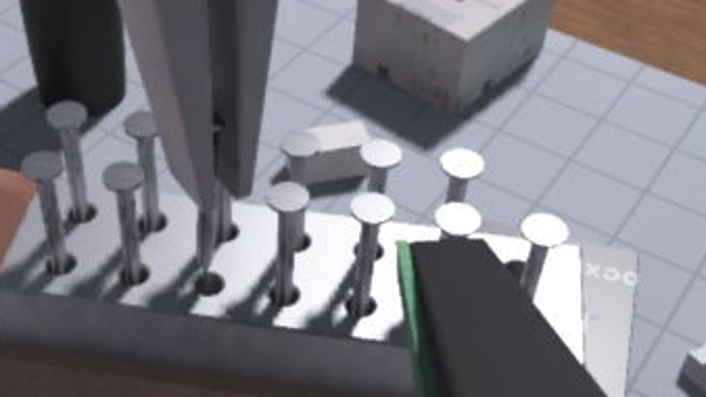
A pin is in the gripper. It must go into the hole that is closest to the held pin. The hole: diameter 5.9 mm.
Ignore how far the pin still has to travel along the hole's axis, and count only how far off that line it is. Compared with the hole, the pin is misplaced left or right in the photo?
Left
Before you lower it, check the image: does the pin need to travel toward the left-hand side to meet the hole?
No
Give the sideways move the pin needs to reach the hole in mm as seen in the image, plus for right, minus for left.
+1 mm
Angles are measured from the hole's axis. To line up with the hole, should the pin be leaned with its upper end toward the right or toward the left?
Its upper end should be leaned toward the left.
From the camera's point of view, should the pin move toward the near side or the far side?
Toward the near side.
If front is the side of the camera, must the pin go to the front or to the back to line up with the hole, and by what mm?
To the front, 1 mm.
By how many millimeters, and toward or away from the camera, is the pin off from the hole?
1 mm away from the camera.
